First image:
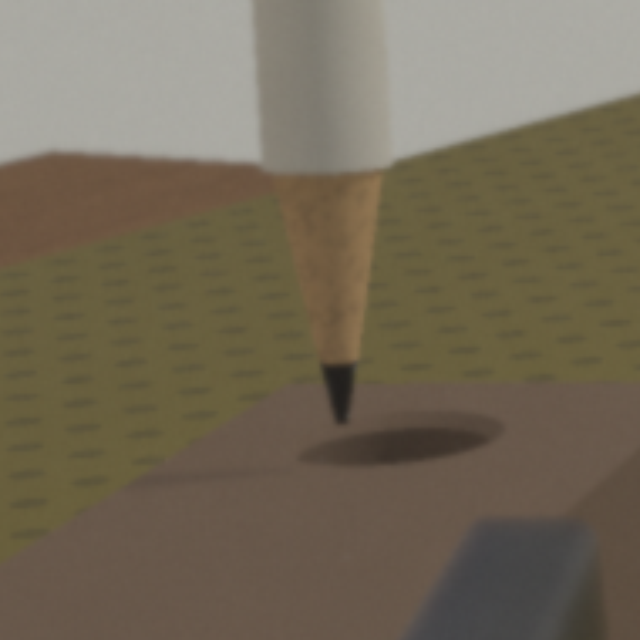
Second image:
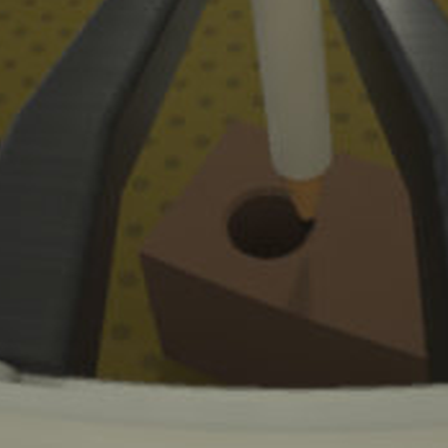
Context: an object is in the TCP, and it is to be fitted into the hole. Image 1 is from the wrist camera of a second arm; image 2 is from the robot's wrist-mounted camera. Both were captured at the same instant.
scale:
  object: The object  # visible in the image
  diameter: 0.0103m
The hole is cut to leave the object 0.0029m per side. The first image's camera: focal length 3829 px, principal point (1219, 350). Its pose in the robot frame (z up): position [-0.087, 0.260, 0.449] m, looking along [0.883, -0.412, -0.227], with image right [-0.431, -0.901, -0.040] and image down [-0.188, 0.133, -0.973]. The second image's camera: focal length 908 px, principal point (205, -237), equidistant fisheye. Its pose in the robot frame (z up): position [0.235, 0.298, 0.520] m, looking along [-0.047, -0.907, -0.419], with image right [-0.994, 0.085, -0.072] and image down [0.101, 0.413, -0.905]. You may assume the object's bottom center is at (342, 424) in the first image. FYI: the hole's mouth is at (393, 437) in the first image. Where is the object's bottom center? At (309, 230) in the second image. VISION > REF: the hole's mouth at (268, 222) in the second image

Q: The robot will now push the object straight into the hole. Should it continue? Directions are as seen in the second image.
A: No. Swing the object's top 3 degrees right and 2 degrees to the near side, pivoting on its bottom. Shift the object 7.8 mm left and 4.6 mm to the far side. Then push it straight in.
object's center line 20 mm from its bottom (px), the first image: (328, 180)
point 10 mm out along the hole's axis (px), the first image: (382, 321)
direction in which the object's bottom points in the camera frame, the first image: [0.02, 0.99, 0.16]
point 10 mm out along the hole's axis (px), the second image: (266, 192)
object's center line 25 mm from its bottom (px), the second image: (300, 142)
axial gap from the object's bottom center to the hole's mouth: 3.5 mm
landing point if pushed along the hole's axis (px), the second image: (309, 240)
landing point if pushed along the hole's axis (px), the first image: (345, 465)

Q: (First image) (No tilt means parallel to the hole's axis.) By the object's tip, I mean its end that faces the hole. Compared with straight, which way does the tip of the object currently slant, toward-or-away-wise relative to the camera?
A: Toward the camera

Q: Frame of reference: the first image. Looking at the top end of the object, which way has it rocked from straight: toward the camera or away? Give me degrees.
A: Away from the camera, 4°
